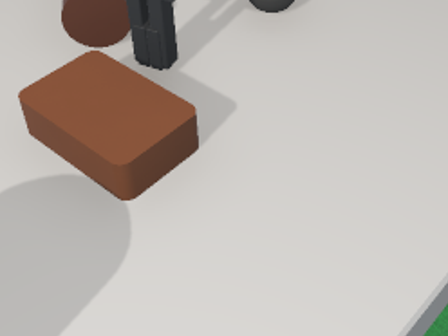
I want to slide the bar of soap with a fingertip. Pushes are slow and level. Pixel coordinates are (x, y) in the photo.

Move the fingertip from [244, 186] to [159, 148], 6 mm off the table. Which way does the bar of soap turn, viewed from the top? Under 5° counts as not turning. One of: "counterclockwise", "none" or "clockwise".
none
